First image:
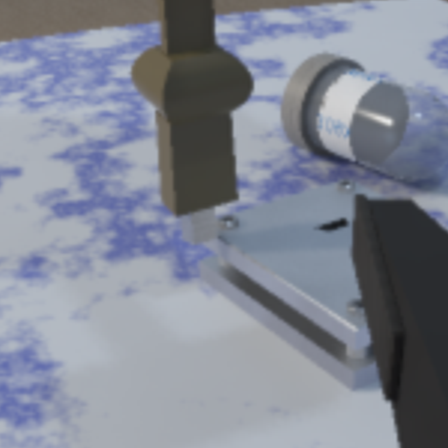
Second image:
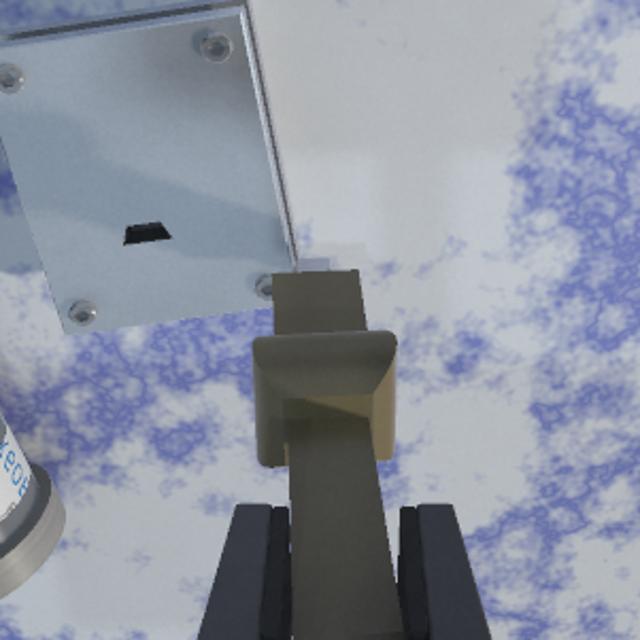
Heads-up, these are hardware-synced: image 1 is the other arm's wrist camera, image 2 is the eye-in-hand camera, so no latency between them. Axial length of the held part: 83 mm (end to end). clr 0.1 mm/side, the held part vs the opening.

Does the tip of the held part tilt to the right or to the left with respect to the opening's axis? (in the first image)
right
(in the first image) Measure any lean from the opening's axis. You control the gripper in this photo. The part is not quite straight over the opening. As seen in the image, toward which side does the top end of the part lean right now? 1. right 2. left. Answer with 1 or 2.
2
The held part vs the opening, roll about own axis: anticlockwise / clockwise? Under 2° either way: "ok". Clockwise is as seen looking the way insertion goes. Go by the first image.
clockwise
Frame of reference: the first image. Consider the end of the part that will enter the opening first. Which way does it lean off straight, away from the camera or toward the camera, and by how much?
Away from the camera, 4°
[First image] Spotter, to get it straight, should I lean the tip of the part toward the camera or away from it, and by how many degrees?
Toward the camera, 4°
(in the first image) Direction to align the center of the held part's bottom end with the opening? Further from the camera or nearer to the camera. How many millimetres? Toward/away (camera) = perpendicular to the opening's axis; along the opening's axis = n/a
8.1 mm further
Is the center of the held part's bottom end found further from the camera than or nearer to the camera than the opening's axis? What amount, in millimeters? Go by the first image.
8.1 mm nearer
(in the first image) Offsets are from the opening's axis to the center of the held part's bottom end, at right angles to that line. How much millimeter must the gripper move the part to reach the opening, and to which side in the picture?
32.4 mm to the right
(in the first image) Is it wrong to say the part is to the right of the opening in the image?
Yes
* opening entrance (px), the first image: (334, 225)
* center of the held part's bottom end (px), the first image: (202, 239)
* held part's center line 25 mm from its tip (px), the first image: (195, 146)
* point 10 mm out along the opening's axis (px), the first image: (335, 188)
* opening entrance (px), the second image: (145, 232)
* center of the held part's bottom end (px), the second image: (313, 265)
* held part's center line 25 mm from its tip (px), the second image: (319, 336)
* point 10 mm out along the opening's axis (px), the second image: (134, 259)
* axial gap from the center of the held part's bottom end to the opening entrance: 0.4 mm
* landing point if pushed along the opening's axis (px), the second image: (313, 264)
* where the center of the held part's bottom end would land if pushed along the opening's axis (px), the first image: (202, 240)
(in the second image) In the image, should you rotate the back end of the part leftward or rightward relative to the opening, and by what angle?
Leftward, 3°
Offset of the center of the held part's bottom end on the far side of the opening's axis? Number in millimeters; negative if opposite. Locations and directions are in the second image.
0.2
